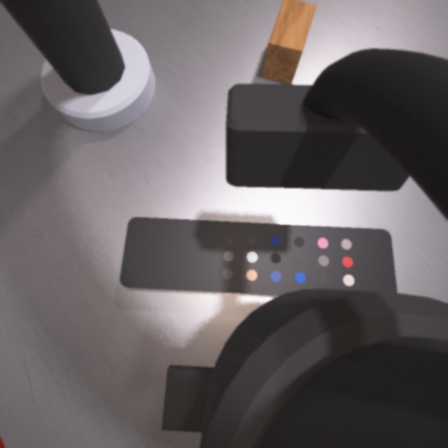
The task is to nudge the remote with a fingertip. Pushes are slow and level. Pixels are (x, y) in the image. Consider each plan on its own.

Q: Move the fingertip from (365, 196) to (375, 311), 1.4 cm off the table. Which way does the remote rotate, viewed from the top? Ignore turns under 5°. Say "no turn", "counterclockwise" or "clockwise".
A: clockwise

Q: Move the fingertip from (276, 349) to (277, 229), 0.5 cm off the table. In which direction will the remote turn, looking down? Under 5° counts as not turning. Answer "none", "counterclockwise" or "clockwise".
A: counterclockwise

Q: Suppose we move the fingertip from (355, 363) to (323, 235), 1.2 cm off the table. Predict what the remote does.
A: It slides, and turns counterclockwise by about 25° (seen from above).
